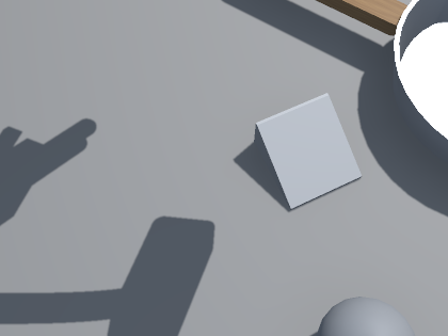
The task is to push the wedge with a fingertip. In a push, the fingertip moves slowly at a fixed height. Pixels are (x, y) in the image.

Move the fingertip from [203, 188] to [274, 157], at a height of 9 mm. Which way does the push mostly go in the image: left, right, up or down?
right

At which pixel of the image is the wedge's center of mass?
[303, 144]

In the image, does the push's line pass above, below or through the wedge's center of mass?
Through it

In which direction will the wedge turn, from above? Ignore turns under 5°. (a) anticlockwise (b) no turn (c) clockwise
b
